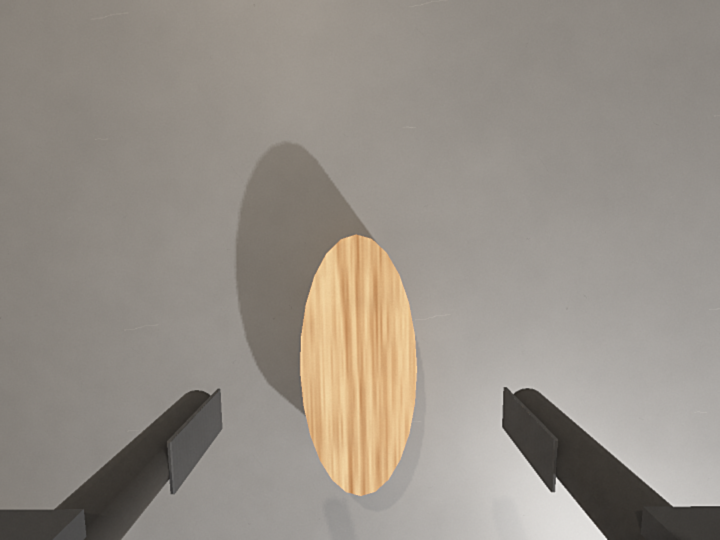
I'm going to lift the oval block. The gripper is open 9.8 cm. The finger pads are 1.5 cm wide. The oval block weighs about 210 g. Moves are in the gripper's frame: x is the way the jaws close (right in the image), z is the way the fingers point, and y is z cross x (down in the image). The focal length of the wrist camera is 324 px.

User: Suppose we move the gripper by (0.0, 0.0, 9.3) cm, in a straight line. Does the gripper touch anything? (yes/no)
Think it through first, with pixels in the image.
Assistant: Path of the gripper's tip: (361, 407) to (361, 331)
Height above the table: 12.0 cm to 2.7 cm
Nothing is in the way.
Answer: no

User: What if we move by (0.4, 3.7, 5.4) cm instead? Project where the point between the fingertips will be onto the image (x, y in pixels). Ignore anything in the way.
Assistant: (368, 421)

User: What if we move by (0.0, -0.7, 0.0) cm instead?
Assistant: (361, 387)

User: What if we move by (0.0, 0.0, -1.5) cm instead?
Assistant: (362, 434)

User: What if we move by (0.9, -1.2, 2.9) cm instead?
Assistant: (382, 347)

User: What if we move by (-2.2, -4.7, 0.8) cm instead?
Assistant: (299, 272)

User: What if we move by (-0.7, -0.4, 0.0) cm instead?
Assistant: (341, 398)

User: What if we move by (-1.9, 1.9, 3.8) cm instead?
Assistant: (320, 405)

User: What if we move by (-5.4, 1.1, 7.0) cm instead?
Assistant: (266, 362)
